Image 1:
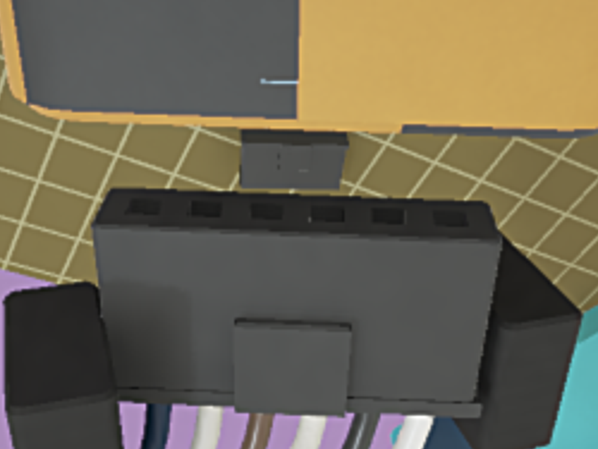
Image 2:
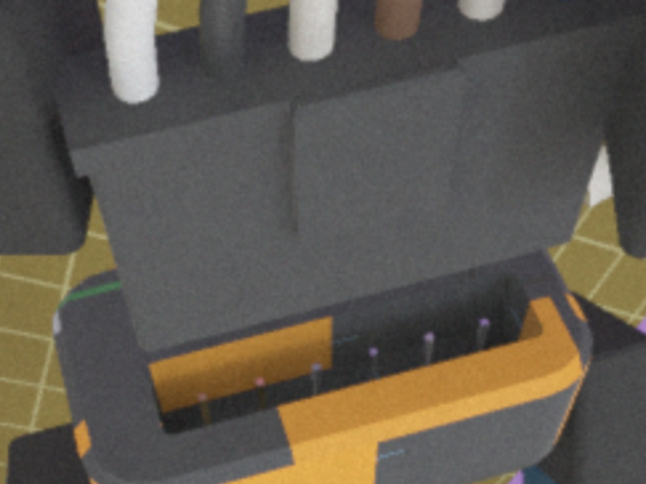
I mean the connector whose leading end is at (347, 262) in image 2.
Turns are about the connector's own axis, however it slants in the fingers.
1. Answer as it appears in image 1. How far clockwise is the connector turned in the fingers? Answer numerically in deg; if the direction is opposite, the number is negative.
19
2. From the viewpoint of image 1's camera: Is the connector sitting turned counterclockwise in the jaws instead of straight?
No
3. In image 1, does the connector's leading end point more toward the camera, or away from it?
Toward
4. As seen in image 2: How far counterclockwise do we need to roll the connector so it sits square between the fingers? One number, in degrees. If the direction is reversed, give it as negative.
-19
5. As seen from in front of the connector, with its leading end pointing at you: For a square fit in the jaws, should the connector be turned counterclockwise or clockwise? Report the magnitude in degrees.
Counterclockwise, 19°
